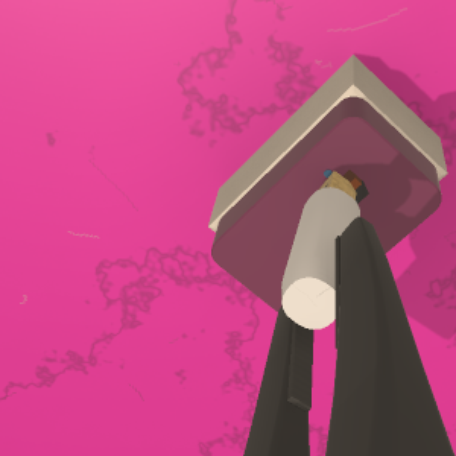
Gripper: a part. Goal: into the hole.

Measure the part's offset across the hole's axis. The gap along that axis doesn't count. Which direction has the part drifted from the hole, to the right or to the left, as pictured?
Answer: It has drifted to the left.

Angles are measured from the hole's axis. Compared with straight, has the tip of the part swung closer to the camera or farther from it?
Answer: farther

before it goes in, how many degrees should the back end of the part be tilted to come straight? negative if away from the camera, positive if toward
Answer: -3°

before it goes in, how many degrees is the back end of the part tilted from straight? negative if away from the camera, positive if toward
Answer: +3°

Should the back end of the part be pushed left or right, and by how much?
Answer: Right, 4°

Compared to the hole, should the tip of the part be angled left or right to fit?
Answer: Left.

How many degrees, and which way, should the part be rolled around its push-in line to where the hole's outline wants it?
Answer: 8° clockwise.

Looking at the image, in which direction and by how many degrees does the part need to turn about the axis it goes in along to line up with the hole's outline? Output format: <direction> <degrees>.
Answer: clockwise 8

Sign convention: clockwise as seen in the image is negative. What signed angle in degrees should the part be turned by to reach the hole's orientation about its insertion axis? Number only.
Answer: -8
